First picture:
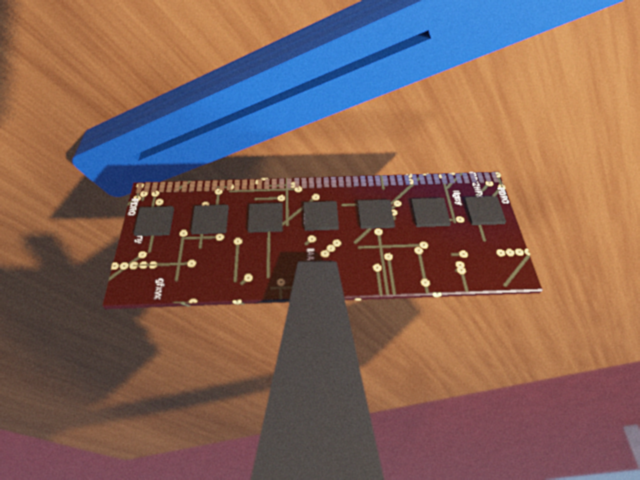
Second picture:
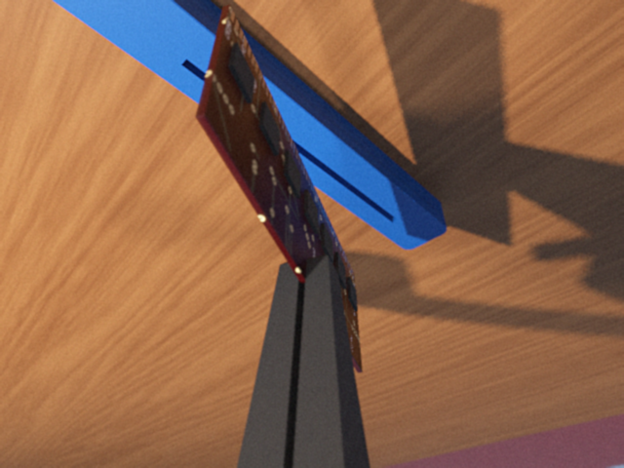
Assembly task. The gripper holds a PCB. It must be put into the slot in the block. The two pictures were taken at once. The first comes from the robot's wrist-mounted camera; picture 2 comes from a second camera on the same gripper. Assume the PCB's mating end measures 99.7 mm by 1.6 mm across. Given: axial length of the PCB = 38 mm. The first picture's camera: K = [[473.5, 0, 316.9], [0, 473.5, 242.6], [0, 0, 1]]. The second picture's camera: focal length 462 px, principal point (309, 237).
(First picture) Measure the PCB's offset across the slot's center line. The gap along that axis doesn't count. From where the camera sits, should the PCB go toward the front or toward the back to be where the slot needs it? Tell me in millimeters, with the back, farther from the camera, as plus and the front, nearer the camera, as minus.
-3.5 mm

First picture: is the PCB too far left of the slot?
no

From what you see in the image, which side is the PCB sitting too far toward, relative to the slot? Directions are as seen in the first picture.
The right

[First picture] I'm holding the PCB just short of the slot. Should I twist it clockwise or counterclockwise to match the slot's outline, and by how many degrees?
Counterclockwise, 26 degrees.

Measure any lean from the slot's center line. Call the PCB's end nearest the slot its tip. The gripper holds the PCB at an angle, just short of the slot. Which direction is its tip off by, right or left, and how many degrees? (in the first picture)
Left, 2 degrees
